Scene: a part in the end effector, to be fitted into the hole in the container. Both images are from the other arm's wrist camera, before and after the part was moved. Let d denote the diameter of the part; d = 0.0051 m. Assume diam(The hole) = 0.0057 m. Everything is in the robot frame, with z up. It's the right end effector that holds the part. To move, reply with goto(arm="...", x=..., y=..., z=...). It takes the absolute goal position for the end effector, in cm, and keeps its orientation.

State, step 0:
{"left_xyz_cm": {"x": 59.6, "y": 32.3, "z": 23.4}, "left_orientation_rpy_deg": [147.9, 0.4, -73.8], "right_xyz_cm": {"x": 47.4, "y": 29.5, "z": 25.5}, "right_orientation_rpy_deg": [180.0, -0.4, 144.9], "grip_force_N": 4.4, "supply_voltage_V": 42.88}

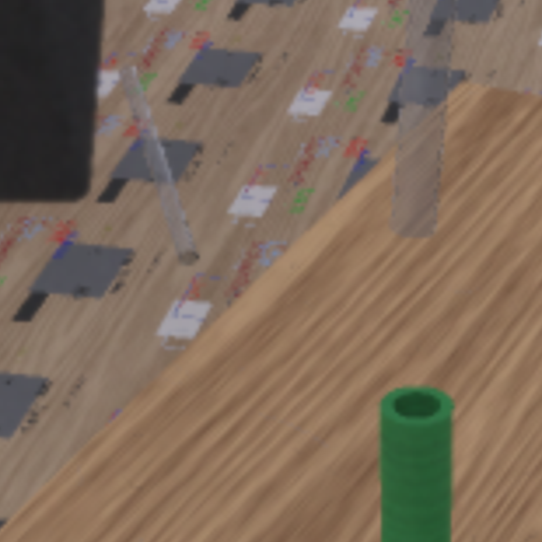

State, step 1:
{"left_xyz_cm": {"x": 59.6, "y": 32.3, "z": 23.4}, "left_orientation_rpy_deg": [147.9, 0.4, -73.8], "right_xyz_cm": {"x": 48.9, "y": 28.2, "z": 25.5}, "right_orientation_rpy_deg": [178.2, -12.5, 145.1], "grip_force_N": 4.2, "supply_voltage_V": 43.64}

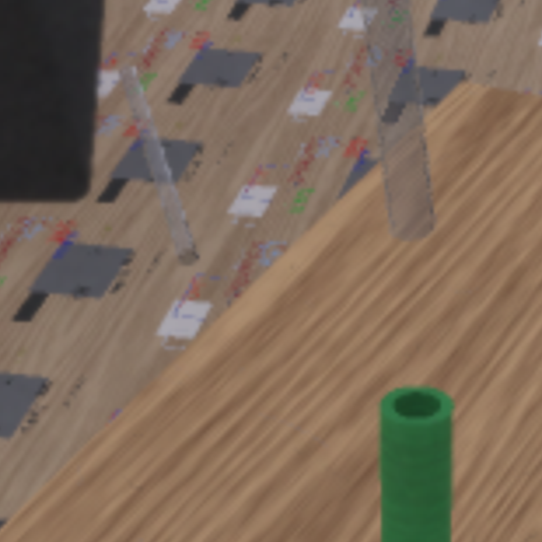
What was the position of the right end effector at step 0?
{"x": 47.4, "y": 29.5, "z": 25.5}

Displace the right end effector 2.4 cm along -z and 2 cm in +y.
goto(arm="right", x=48.9, y=30.2, z=23.1)

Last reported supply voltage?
43.64 V
